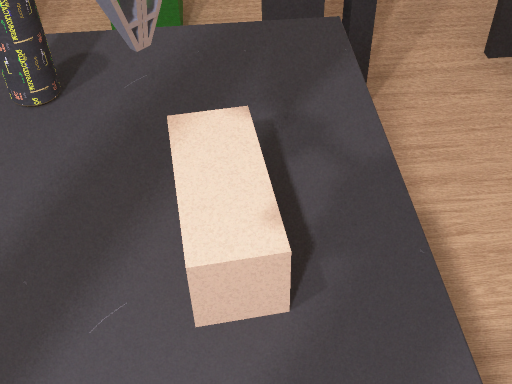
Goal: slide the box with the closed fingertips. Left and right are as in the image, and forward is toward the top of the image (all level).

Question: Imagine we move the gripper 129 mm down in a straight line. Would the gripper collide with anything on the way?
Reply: No.
